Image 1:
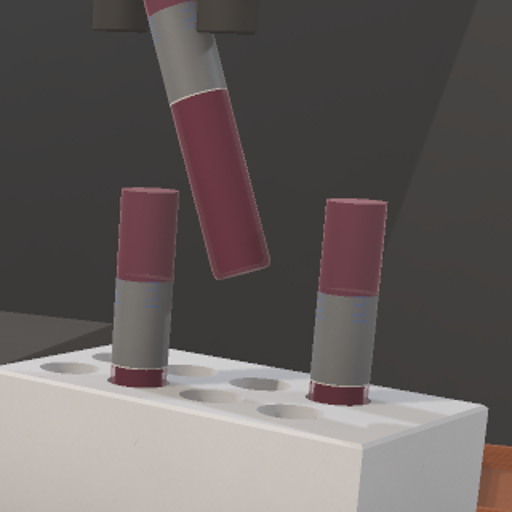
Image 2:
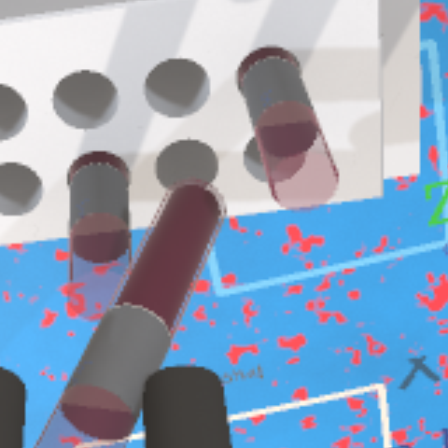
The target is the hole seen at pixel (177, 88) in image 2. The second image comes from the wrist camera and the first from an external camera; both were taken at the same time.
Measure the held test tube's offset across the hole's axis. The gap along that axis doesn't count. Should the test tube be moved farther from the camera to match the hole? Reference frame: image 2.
No

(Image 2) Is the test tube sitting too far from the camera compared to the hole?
Yes

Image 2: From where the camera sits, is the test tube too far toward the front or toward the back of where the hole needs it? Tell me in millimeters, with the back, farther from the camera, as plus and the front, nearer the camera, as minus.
+10 mm

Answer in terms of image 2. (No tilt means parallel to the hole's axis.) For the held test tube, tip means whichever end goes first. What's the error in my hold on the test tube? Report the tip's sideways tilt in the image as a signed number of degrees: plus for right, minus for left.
20.8°

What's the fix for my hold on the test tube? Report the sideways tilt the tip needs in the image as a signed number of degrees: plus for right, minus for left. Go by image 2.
-20.8°

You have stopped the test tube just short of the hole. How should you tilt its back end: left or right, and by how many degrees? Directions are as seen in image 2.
Right, 20.8°
